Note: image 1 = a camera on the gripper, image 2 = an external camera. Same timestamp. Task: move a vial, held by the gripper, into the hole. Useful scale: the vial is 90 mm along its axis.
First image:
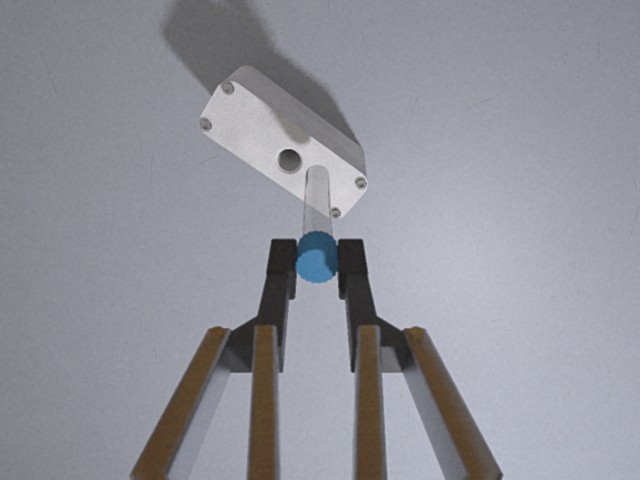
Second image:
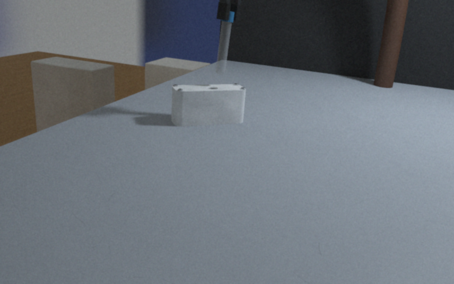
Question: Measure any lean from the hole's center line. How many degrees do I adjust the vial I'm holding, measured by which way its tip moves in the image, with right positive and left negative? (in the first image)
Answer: 4°

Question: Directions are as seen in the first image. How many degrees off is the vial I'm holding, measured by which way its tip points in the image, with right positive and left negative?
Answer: -4°

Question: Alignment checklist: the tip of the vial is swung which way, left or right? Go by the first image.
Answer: left

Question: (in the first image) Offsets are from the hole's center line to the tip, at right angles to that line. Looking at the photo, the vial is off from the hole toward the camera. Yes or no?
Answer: Yes

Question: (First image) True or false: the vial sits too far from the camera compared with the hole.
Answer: False

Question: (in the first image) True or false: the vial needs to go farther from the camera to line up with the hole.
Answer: True

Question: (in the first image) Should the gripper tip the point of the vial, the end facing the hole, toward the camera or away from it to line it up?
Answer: Away from it

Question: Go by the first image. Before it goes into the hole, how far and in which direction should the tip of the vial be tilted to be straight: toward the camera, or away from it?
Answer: 2° away from the camera

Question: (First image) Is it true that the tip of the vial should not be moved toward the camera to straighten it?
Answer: Yes

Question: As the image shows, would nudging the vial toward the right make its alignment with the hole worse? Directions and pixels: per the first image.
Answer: Yes
